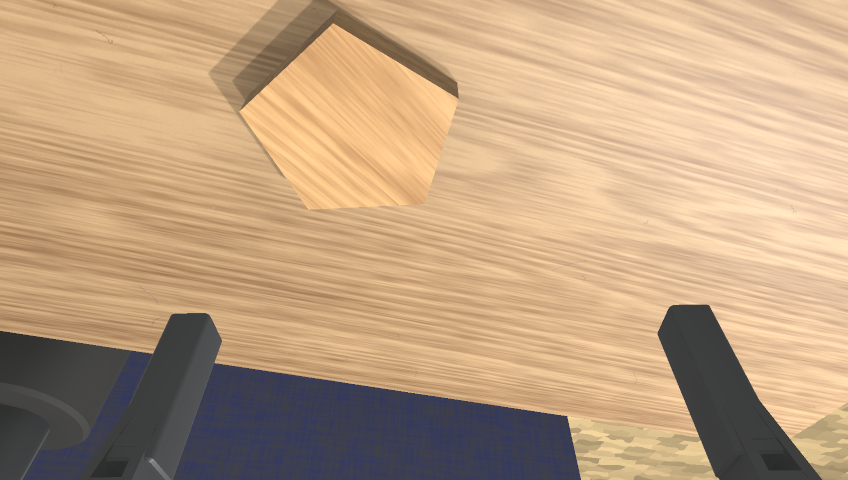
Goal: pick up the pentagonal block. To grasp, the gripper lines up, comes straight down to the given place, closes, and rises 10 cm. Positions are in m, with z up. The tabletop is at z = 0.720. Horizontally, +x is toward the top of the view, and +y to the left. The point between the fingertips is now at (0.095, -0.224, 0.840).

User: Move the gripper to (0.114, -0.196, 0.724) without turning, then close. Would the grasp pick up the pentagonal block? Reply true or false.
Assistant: false

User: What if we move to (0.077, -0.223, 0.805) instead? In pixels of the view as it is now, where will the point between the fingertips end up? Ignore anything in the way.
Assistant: (431, 268)

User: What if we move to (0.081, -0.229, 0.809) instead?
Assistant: (451, 269)

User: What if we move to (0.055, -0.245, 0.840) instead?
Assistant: (510, 411)

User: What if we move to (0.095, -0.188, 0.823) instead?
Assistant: (293, 270)
